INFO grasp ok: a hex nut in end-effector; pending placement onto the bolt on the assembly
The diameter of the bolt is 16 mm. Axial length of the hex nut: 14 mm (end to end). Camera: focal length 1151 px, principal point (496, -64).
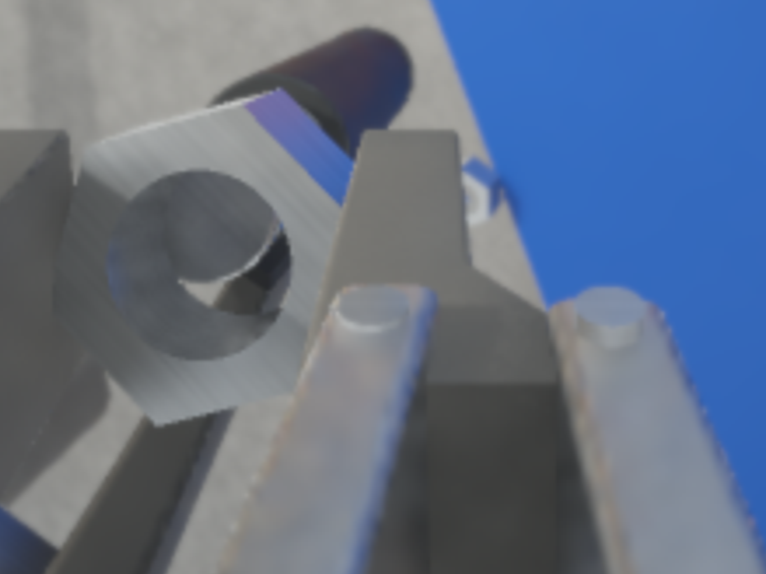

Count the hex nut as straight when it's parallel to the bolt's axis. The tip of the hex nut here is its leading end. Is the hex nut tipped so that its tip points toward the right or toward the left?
Its tip points toward the right.
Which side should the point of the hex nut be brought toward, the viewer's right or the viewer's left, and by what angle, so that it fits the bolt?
The viewer's left, 4°
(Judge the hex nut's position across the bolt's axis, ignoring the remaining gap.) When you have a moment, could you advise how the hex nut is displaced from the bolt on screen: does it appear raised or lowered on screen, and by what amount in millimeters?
Lowered, 1.8 mm
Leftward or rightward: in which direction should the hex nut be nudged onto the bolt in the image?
Leftward
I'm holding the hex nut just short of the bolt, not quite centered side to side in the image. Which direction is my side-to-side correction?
Leftward.
